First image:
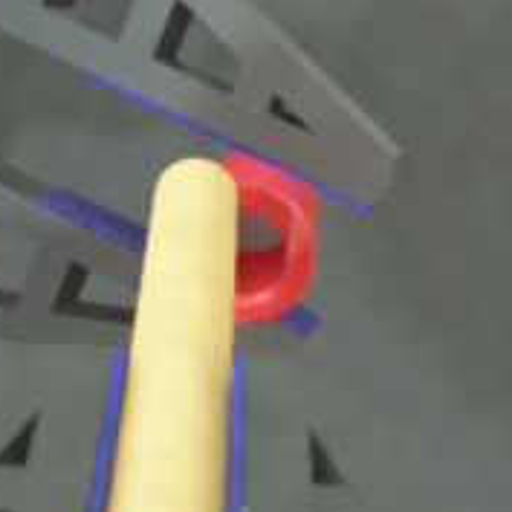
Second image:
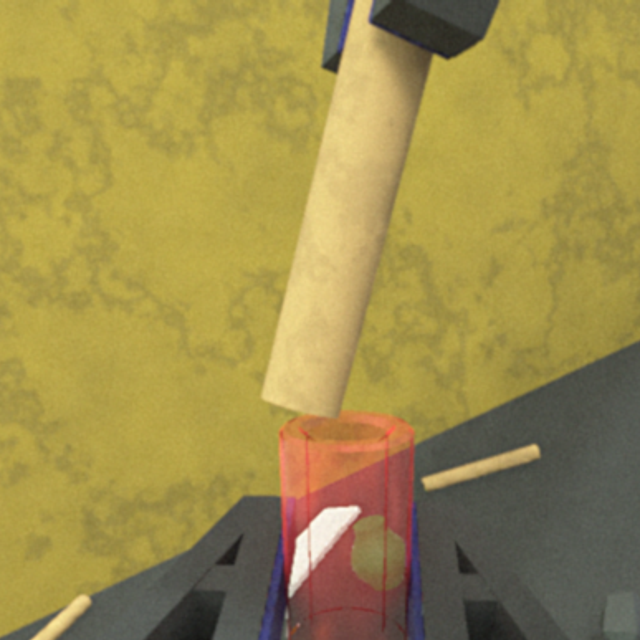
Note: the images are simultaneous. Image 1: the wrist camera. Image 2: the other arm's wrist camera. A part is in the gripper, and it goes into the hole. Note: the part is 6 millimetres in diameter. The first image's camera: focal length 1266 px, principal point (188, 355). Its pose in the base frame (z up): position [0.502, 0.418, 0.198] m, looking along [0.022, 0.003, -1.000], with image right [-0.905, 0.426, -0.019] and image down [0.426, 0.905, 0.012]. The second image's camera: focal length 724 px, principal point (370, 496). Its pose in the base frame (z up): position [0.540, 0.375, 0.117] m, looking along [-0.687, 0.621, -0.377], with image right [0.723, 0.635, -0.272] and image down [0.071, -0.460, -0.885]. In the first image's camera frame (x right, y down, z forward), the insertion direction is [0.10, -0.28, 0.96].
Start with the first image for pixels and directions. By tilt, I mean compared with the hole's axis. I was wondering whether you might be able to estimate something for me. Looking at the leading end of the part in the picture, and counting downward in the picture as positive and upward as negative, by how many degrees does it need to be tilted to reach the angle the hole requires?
+17°
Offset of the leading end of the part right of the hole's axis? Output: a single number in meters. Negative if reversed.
-0.0033
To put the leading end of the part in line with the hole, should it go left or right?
Right
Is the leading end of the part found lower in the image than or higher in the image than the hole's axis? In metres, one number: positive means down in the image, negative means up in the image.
-0.0050
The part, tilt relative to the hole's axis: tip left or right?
Left
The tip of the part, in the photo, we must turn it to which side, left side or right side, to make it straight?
right
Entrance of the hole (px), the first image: (242, 255)
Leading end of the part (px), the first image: (196, 196)
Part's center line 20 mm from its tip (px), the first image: (182, 343)
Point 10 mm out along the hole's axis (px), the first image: (233, 284)
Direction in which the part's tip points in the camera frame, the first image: [0.05, -0.55, 0.83]
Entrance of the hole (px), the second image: (346, 426)
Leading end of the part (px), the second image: (300, 406)
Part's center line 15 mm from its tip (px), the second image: (351, 202)
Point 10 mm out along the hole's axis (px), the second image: (346, 302)
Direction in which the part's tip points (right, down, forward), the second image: [-0.26, 0.94, 0.20]
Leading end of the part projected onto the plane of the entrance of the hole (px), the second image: (301, 443)
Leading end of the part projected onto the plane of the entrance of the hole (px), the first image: (200, 190)
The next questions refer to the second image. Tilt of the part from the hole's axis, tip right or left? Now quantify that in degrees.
15° left
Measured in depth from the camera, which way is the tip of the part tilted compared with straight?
Toward the camera
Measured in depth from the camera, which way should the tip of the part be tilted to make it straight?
Away from the camera
